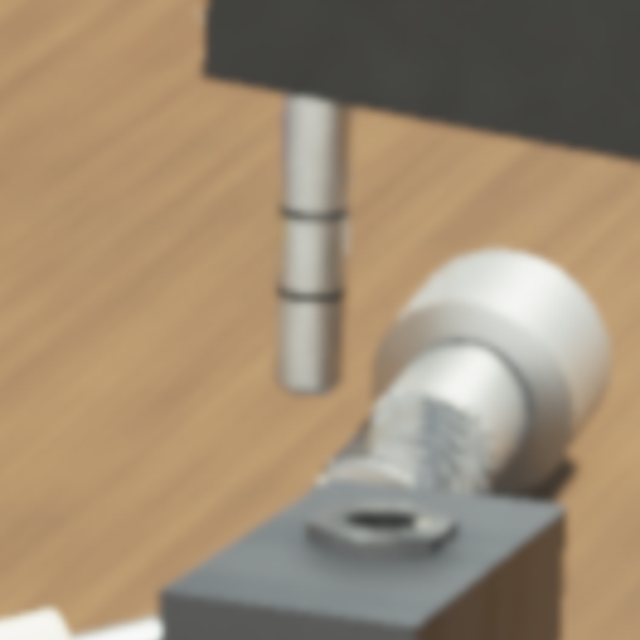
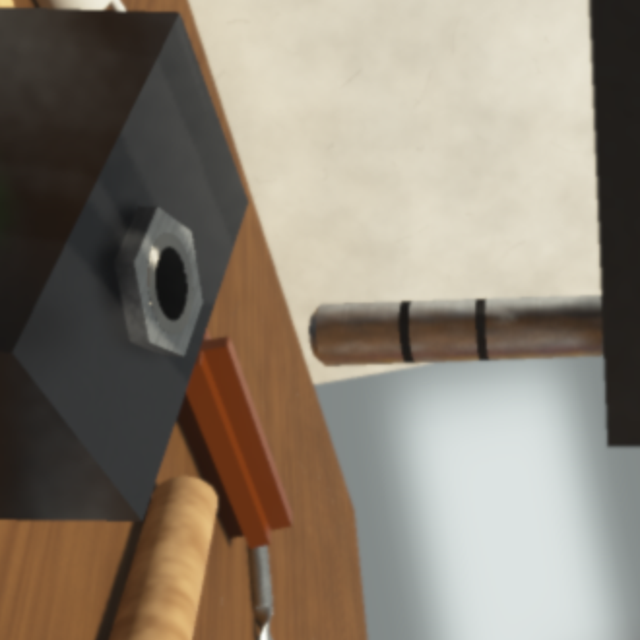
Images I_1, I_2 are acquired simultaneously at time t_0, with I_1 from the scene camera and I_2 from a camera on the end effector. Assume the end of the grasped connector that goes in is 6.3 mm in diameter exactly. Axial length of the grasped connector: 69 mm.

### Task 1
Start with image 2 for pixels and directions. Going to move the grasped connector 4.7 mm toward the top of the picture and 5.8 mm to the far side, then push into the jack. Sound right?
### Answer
Not yet. That move goes the wrong way. Swing the grasped connector's rear end 3.0° toward the bottom of the picture, pivoting on its leading end. Move the grasped connector 4.7 mm toward the top of the picture and 5.8 mm to the near side. Then slide it straight in.
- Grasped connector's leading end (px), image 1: (308, 389)
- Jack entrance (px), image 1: (381, 520)
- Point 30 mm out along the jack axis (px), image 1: (394, 197)
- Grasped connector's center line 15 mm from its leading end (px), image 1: (313, 230)
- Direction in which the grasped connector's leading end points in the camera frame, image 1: [-0.02, 0.94, 0.35]
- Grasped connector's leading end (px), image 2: (314, 335)
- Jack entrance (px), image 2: (171, 284)
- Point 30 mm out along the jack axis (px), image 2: (492, 290)
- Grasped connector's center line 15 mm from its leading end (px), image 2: (463, 330)
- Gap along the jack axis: 11.6 mm
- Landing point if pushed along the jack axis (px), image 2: (198, 333)
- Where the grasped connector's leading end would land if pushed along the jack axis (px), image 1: (304, 511)
